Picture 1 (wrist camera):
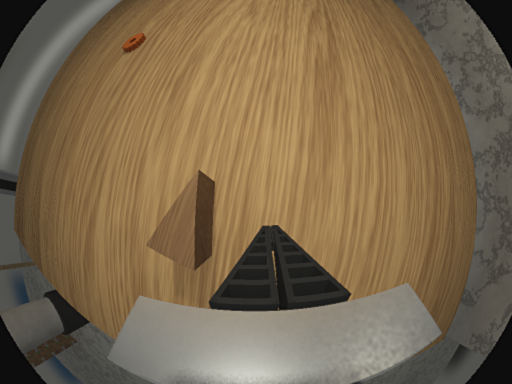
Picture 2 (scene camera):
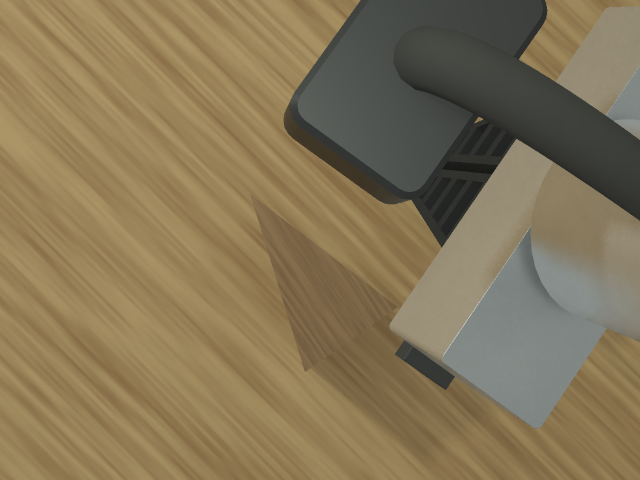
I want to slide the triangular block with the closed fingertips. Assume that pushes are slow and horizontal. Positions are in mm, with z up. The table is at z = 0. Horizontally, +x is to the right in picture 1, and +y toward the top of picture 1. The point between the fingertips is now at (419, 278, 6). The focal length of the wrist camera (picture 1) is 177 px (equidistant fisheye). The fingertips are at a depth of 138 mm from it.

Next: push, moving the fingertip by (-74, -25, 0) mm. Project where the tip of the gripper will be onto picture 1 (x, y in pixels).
(182, 256)

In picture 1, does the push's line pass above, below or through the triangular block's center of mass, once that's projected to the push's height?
Below it

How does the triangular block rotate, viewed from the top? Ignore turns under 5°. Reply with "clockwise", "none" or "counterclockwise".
clockwise

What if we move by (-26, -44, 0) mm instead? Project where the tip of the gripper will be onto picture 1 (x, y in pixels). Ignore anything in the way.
(238, 281)

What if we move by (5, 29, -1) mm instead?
(275, 193)
